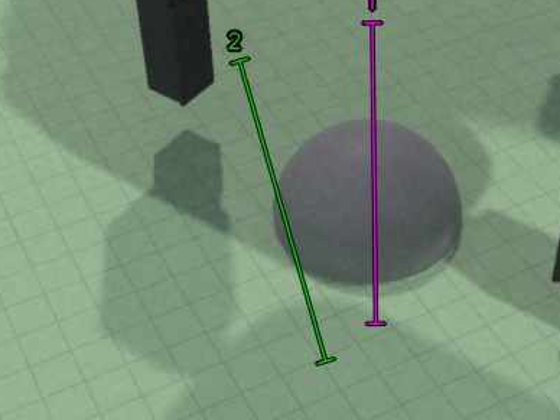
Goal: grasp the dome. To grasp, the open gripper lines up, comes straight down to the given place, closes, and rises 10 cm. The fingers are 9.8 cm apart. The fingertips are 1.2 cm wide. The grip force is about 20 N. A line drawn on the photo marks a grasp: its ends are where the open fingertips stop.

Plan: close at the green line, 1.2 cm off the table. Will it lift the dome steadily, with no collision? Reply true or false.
false
